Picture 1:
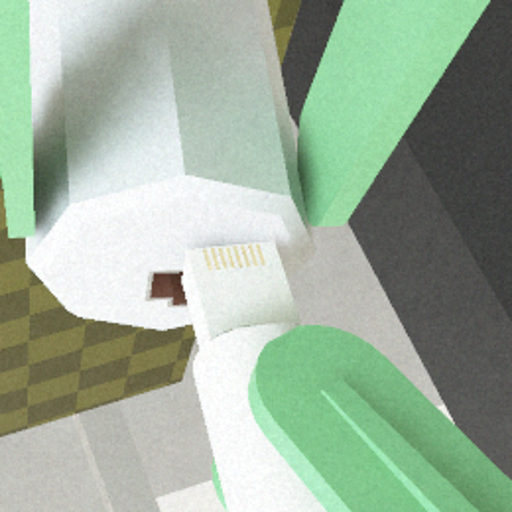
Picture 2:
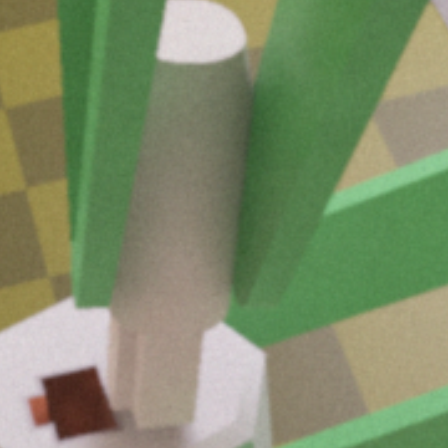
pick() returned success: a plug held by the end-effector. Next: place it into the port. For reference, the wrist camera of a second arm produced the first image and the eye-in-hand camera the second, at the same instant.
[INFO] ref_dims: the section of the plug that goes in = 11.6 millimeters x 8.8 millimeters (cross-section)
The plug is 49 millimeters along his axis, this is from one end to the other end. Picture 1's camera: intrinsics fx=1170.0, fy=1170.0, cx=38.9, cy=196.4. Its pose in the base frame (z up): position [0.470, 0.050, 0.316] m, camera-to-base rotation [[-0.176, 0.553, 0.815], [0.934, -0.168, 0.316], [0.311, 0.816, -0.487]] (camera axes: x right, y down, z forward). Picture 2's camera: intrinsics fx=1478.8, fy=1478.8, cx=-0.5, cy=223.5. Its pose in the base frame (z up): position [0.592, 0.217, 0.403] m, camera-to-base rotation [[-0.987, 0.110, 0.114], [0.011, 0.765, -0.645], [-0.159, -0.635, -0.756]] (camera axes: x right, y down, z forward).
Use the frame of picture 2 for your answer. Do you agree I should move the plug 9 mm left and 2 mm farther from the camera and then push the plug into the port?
No. Tilt the plug's back end 9° left and 4° farther from the camera, pivoting on its leading end. Then make that move, and push it straight in.
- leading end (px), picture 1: (226, 259)
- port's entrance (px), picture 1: (195, 284)
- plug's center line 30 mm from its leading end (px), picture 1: (286, 461)
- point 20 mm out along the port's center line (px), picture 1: (212, 418)
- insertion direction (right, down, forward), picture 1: [-0.04, -0.83, 0.56]
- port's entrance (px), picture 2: (77, 402)
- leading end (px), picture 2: (155, 392)
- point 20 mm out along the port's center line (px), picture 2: (55, 267)
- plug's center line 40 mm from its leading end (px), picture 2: (179, 106)
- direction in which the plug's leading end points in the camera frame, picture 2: [0.00, 0.80, 0.61]
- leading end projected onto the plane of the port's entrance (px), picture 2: (156, 402)
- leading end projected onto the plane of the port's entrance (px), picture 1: (225, 250)
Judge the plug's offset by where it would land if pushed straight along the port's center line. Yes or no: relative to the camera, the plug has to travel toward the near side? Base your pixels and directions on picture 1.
No
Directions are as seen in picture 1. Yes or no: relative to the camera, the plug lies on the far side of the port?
No
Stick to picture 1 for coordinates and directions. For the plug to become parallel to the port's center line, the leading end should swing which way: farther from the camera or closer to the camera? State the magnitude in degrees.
closer, 7°
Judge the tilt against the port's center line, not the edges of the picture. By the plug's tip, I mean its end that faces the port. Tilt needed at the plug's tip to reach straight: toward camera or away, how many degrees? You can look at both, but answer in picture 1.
Toward, 7°
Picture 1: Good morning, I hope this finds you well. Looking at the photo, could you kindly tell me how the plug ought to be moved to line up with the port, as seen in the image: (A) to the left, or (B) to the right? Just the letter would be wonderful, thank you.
A
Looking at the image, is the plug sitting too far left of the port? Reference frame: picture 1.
No
